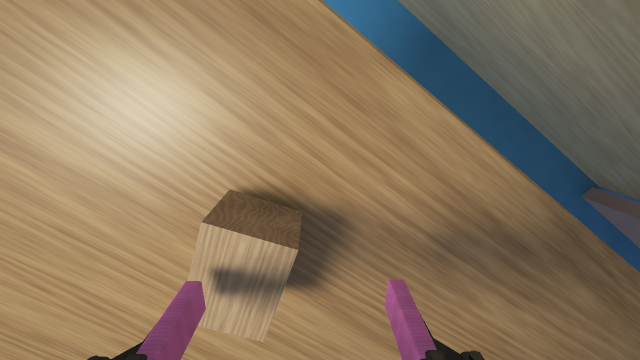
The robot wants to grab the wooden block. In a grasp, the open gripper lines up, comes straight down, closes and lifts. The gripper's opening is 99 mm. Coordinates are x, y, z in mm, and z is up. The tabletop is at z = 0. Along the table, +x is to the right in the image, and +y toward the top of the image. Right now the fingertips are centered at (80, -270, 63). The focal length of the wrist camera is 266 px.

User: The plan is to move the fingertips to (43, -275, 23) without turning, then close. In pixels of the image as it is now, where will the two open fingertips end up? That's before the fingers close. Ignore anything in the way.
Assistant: (174, 259) and (318, 258)

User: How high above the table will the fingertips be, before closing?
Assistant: 23 mm

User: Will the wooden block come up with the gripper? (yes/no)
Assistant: yes
